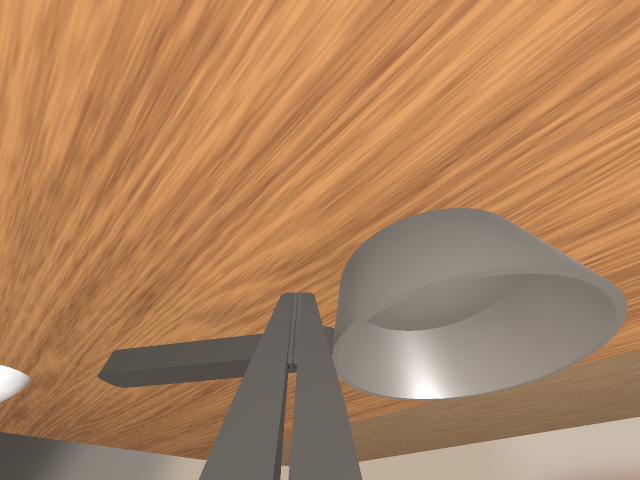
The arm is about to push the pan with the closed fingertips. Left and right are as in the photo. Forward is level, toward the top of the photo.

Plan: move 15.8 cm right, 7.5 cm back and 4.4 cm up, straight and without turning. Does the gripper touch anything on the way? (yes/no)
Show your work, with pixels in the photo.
Path of the gripper's tip: [298, 295] to [575, 437]
Height above the table: 2.5 cm to 6.9 cm
After 0.7 cm, a finger hits the pan at [336, 345].
Answer: yes

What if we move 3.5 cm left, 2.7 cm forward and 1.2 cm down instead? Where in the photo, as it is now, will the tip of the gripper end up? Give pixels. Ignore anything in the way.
[223, 240]

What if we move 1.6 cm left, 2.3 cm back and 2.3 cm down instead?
[277, 288]

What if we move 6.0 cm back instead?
[303, 350]

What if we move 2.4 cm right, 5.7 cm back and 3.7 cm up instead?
[343, 415]
